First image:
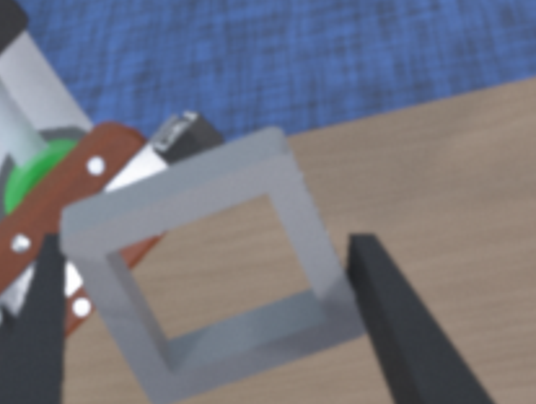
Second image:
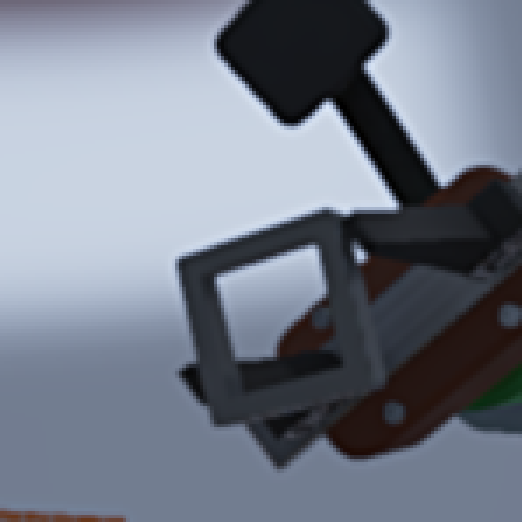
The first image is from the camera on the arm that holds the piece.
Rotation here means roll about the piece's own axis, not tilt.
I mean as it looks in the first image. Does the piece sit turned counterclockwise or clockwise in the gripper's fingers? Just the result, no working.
Counterclockwise
